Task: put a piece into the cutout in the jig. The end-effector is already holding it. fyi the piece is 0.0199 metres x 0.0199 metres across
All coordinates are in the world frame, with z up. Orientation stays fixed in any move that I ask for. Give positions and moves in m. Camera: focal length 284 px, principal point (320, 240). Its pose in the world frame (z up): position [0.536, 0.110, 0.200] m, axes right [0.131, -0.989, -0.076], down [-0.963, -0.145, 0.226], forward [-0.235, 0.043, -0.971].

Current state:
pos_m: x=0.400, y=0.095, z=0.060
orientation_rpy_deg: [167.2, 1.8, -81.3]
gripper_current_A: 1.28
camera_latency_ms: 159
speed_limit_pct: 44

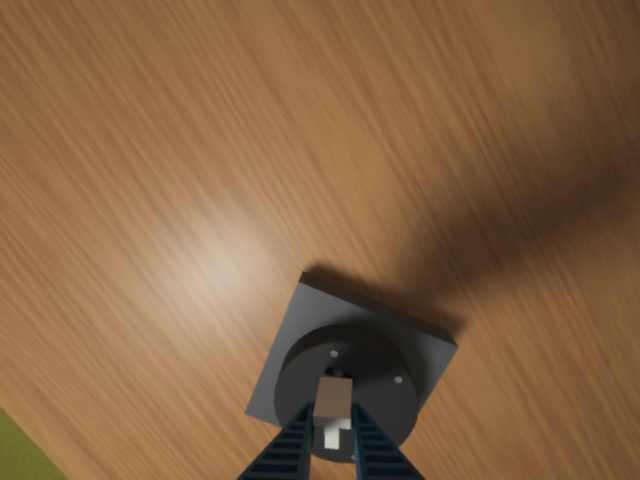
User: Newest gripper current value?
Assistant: 1.28 A

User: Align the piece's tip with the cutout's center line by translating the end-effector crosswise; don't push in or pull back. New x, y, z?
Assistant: x=0.399, y=0.095, z=0.060
